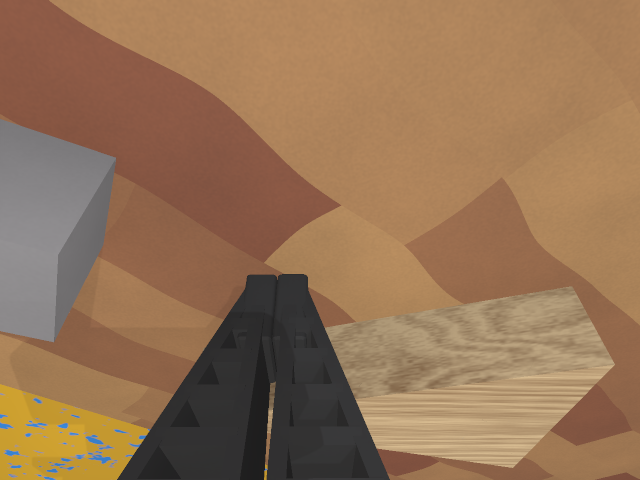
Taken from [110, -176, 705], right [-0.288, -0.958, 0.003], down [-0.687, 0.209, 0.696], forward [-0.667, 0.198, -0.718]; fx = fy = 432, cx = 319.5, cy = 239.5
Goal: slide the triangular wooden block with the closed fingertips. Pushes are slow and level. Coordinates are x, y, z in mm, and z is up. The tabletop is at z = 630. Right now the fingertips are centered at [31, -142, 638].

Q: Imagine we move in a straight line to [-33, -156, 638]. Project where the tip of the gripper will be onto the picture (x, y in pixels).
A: [384, 403]

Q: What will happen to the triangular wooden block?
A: It slides, and turns counterclockwise by about 50° (seen from above).

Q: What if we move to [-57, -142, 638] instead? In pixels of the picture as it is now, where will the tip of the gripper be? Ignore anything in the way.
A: [360, 436]

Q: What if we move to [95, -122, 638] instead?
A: [21, 83]
